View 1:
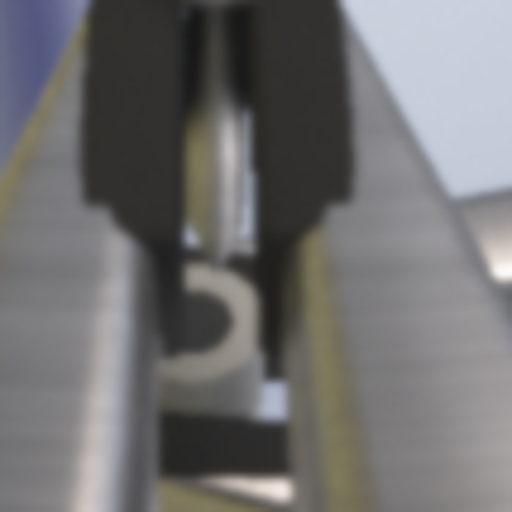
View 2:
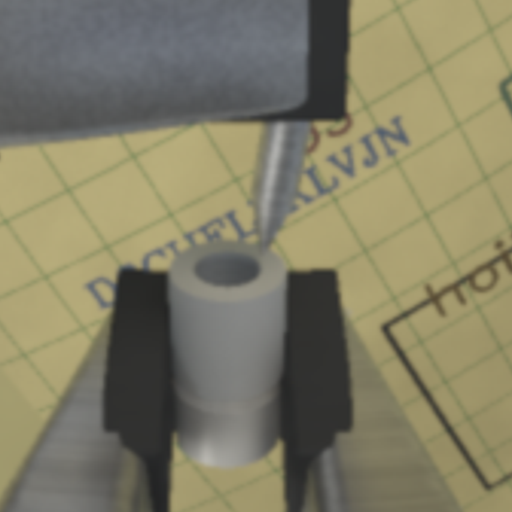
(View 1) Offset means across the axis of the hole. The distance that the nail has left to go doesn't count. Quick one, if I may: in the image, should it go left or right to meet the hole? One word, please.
left
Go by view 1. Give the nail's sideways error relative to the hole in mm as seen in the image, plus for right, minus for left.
+2.0 mm
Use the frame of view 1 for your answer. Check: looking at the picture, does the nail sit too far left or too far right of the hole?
Too far right
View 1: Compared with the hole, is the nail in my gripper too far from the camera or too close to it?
It's too far from the camera.
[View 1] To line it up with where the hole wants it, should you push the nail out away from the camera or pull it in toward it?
Pull in
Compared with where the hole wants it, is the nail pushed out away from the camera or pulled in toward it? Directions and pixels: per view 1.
Pushed out
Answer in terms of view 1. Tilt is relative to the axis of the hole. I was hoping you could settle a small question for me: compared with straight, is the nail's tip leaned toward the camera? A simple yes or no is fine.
Yes
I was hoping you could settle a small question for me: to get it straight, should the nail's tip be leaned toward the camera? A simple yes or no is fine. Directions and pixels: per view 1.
No
